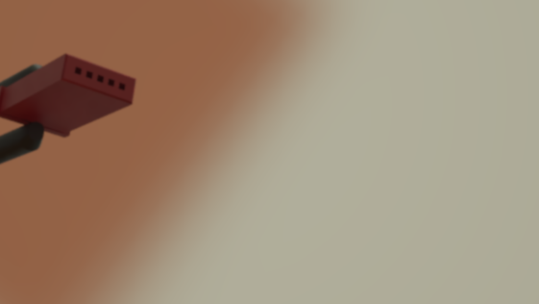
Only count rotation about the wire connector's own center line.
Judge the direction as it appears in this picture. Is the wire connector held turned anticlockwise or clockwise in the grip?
Clockwise
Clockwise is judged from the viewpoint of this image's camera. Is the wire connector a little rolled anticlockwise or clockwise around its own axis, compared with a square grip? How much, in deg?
Clockwise, 5°
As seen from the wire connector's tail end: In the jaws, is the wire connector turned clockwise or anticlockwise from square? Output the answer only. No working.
Anticlockwise
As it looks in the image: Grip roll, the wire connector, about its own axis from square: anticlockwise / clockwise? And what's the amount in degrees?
Clockwise, 5°
